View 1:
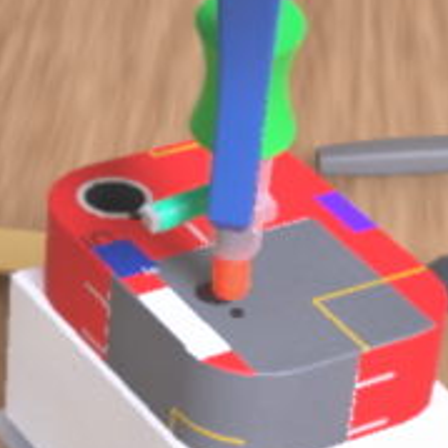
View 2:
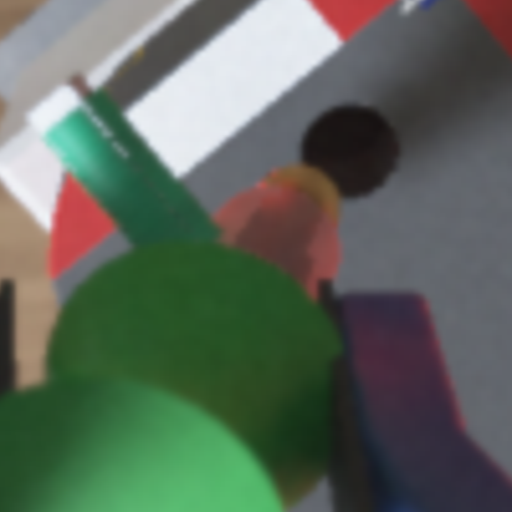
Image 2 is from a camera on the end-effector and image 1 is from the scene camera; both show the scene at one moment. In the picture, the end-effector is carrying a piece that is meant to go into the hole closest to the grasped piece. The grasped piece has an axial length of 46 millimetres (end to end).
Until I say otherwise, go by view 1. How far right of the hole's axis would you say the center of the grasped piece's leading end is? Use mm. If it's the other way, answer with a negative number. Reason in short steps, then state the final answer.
Tip at [230, 288], hole at [214, 292]
Gap along the axis ≈ 3.3 mm
Pushed straight in, it lands at [228, 307]
Its miss has a component of 14.9 px right
Scale that way ≈ 7.14 px/mm
Offset = 14.9 / 7.14 = 2.1 mm
Final answer: 2.1

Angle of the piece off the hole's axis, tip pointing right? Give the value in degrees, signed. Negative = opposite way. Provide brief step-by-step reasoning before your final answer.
Tip at [230, 288]
10 mm back along its center line: [234, 235]
If it were straight, that would be at [236, 227]
The difference has a component of 1.8 px left
At about 7.37 px/mm, that's 1.8 / 7.37 = 0.2 mm
Its tail end leans asin(0.2 / 10) = 1° that way, so its tip points right
Final answer: 1

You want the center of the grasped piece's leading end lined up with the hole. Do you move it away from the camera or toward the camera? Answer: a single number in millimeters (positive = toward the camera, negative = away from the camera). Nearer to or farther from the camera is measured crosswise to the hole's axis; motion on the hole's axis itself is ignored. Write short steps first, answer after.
View 1: tip at [230, 288], hole at [214, 292]
View 2: tip at [298, 205], hole at [350, 151]
Let g be the gap along the axis, d the offset away from view 1's camera, and s the offset to the right in view 1
s ≈ 2.1 mm
In view 1 it looks 0.9 mm out along the axis: 0.83 g + 0.56 d = 0.9
In view 2 it looks -3.6 mm across the axis (right is positive): 0.98 d - 0.18 s = -3.6
Solving: g = 3.3 mm, d = -3.3 mm
Final answer: -3.3

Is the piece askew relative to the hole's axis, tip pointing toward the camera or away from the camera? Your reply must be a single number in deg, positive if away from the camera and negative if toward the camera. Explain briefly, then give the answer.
Tip at [230, 288]
10 mm back along its center line: [234, 235]
If it were straight, that would be at [236, 227]
The difference has a component of 7.5 px toward the camera
At about 3.95 px/mm, that's 7.5 / 3.95 = 1.9 mm
Its tail end leans asin(1.9 / 10) = 11° that way, so its tip points away from the camera
Final answer: 11
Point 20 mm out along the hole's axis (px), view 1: [227, 170]
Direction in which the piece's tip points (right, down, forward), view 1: [-0.07, 0.67, 0.74]
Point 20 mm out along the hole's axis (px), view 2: [376, 257]
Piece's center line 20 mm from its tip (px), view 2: [235, 318]
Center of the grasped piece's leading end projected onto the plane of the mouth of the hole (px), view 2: [296, 189]

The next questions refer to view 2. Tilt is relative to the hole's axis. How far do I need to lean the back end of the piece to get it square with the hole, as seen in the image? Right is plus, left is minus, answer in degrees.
11°

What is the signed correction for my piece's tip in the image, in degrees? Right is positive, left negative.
-11°

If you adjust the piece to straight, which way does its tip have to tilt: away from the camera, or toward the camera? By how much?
Toward the camera, 3 degrees

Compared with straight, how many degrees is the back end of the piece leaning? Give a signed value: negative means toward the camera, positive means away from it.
-3°

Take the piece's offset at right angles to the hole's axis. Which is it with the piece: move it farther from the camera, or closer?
Move it closer to the camera, 1.7 mm.

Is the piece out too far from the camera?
Yes
